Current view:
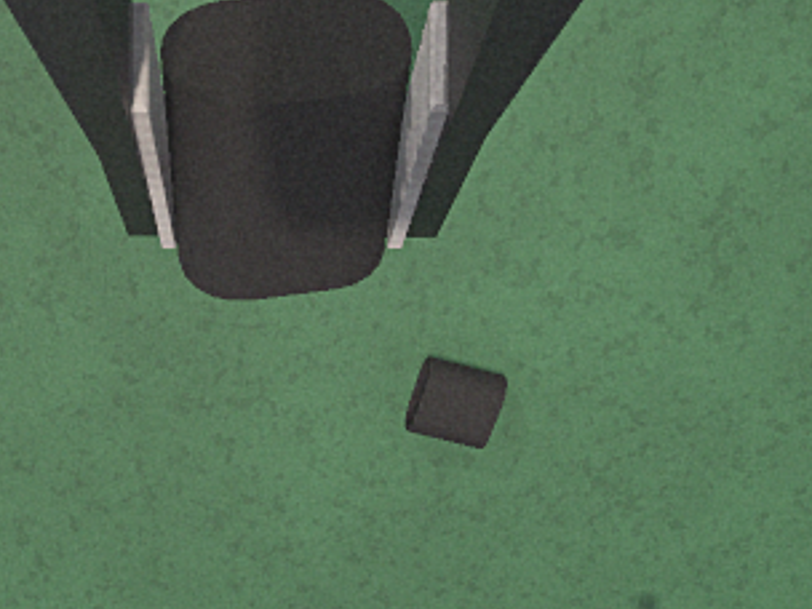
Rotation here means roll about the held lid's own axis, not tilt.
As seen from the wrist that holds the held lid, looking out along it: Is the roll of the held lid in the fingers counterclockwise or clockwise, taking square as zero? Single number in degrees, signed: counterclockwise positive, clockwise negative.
10
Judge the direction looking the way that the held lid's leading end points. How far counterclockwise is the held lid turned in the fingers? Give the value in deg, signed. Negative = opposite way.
10
